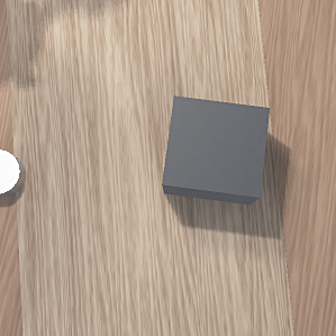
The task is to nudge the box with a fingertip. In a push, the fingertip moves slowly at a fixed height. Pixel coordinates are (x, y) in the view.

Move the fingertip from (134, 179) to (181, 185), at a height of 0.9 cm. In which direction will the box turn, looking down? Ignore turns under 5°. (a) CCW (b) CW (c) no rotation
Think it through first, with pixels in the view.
In the view, it goes mostly right.
The center of mass is at (214, 153). Projected to the push's height, it's at (212, 158).
The push's line passes below the center of mass.
Pushing right, below the center of mass, turns it counterclockwise.
Answer: a
